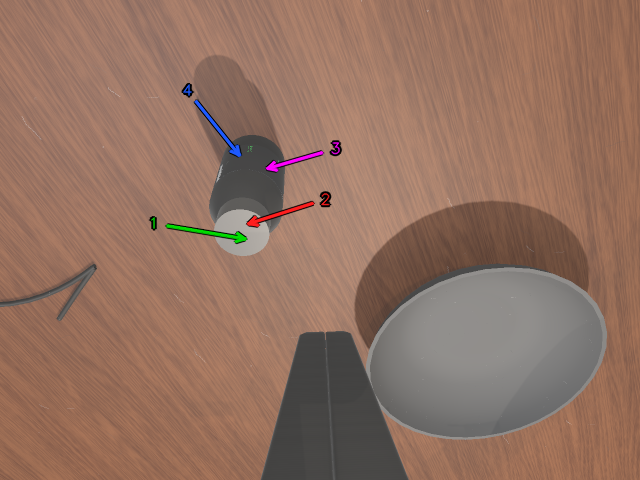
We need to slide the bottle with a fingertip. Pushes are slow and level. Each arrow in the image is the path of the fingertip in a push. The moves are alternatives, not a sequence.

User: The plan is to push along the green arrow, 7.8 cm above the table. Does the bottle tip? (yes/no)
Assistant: yes

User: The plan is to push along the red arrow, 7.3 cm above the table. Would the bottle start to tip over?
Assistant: Yes
